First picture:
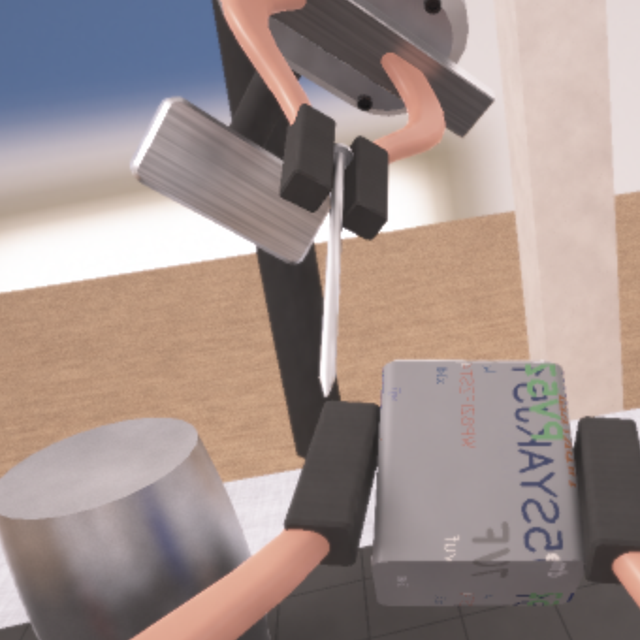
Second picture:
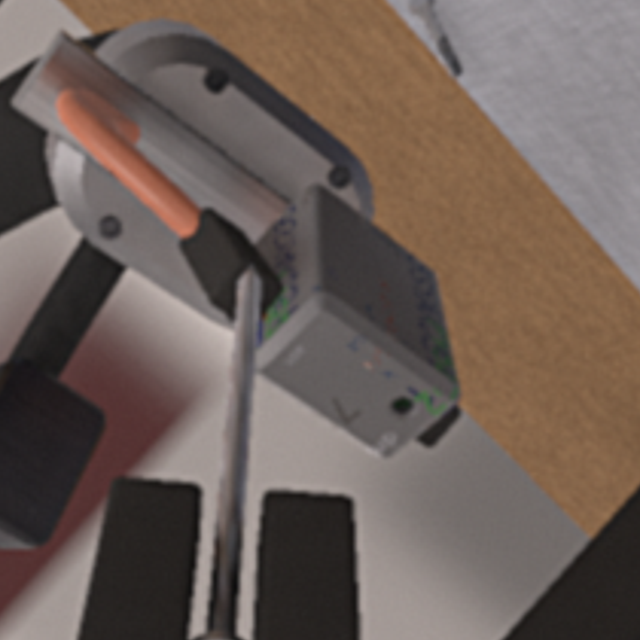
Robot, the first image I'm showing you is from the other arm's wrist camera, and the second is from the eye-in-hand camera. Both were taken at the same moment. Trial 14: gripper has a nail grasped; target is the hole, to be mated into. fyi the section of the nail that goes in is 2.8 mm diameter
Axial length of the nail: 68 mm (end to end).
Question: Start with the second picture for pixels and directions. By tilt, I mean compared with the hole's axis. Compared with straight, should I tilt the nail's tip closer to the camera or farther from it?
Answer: Closer to the camera.
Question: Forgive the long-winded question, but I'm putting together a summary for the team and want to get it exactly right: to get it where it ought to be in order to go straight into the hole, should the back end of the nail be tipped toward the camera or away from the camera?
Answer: Away
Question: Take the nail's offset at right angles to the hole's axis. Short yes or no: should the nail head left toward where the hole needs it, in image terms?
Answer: No
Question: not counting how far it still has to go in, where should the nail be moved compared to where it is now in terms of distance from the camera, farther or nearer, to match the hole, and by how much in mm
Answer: farther, 26 mm
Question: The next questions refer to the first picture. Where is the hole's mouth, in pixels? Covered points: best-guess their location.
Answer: (517, 391)
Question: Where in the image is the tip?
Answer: (326, 396)
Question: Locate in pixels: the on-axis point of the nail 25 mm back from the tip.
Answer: (332, 291)
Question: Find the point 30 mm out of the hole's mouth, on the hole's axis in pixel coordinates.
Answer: (507, 263)
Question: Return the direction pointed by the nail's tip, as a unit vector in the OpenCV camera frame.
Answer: [0.08, 0.81, -0.58]
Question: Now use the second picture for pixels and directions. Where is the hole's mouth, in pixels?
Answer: (403, 408)
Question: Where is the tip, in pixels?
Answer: (251, 268)
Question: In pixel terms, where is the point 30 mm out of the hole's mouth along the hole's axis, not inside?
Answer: (424, 555)
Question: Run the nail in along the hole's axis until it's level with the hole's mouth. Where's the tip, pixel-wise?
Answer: (251, 260)
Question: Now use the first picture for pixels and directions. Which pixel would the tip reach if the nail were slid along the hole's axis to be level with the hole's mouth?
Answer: (325, 406)
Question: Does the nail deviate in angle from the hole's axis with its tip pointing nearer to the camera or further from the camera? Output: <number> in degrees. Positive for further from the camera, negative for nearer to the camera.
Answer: -1
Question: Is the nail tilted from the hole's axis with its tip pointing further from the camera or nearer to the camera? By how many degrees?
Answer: 1° nearer
